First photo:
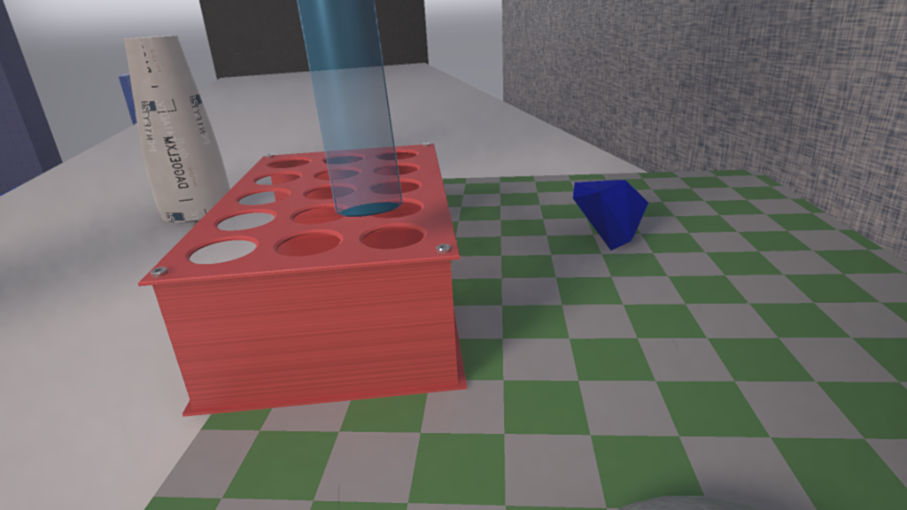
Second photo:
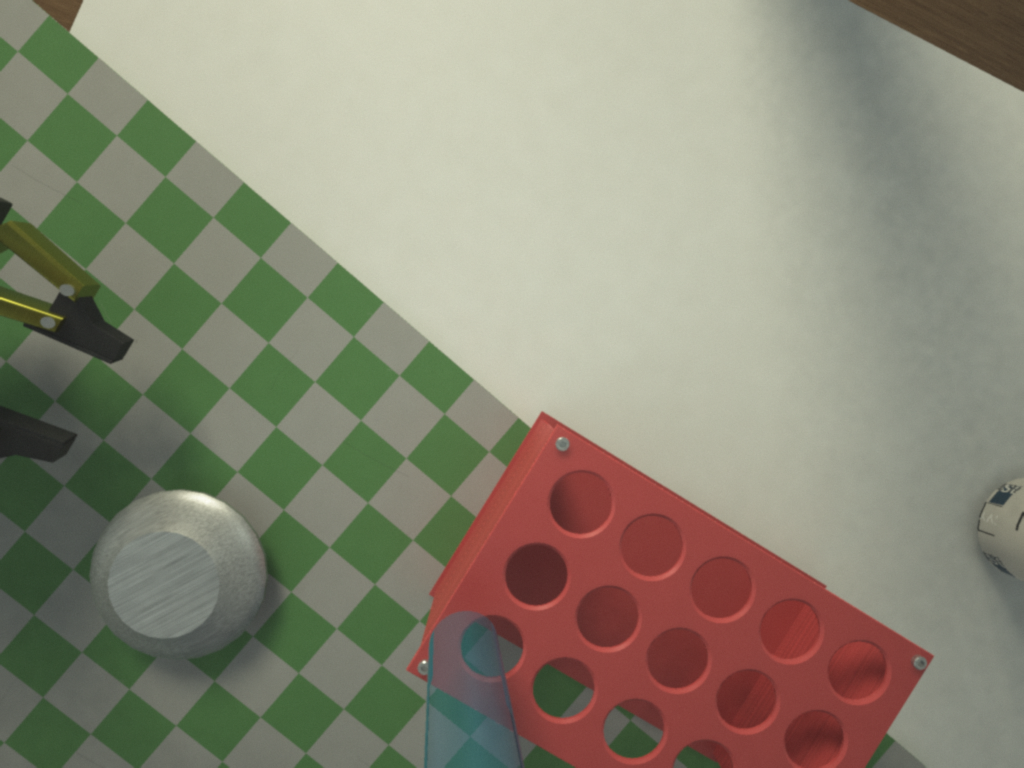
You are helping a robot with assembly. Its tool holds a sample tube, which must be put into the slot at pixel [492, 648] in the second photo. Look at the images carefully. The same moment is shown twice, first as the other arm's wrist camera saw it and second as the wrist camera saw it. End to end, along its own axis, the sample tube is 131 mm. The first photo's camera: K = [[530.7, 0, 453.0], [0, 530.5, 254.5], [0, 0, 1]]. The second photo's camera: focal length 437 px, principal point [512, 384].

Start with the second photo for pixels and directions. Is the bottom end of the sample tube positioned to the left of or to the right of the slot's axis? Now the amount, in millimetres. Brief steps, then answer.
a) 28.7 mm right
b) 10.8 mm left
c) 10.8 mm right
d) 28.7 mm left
Tip at [463, 642], slot at [492, 648]
Gap along the axis ≈ 17.1 mm
Pushed straight in, it lands at [466, 615]
Its miss has a component of 27.5 px left
Scale that way ≈ 2.54 px/mm
Offset = 27.5 / 2.54 = 10.8 mm
=> b
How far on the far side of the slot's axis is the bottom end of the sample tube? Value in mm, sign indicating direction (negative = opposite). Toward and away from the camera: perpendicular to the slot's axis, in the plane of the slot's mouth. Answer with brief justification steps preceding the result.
The second photo: tip at [463, 642], slot at [492, 648]
The first photo: tip at [370, 209], slot at [393, 235]
Let g be the gap along the axis, d the offset away from the second photo's camera, and s the offset to the right in the second photo
s ≈ -10.8 mm
In the second photo it looks -2.0 mm out along the axis: 0.54 g + 0.84 d + 0.04 s = -2.0
In the first photo it looks 10.2 mm out along the axis: 0.93 g + 0.16 d + 0.34 s = 10.2
Solving: g = 17.1 mm, d = -12.9 mm
=> -12.9
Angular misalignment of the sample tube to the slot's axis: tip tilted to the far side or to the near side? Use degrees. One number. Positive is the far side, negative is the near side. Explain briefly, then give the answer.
If it were straight, the sample tube would be seen about 32° from end-on
It's seen about 33° from end-on
Its back end leans 33 - 32 = 1° to the far side, so its tip points to the near side
=> -1
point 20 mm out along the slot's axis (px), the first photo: [387, 187]
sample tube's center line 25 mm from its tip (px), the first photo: [358, 138]
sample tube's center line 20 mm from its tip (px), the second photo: [466, 683]
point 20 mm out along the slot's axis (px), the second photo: [491, 685]
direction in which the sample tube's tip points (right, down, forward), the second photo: [-0.16, -0.05, 0.99]
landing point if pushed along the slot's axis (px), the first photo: [375, 252]
